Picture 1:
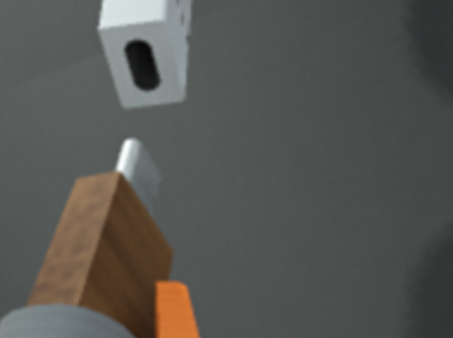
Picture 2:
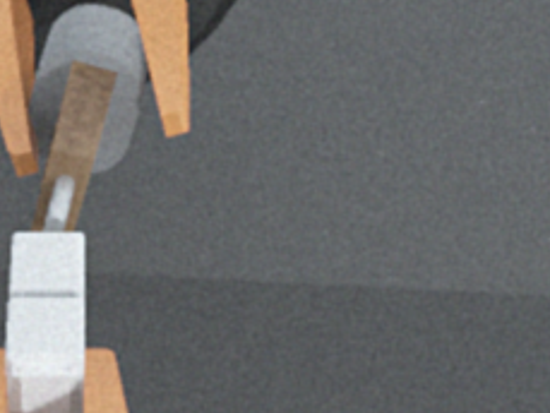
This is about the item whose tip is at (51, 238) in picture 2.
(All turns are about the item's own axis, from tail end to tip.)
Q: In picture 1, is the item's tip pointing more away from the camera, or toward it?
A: Away

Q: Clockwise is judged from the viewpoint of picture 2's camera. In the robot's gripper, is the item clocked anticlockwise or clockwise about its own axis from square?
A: Clockwise

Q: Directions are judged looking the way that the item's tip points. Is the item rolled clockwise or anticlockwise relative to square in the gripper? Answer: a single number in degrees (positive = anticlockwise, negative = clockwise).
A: +28.3
